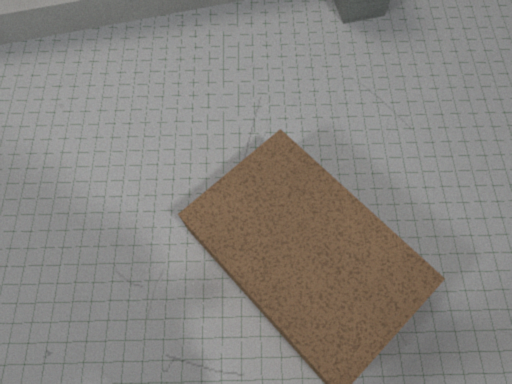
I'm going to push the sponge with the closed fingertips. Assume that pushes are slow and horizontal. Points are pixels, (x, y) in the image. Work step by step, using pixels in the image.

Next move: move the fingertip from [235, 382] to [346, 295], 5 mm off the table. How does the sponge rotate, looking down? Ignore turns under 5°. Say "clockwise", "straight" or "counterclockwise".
Center of mass: [303, 252]
Looking along the push, its line passes 25 mm right of the center of mass.
Pushing on the right turns it counterclockwise.
Answer: counterclockwise
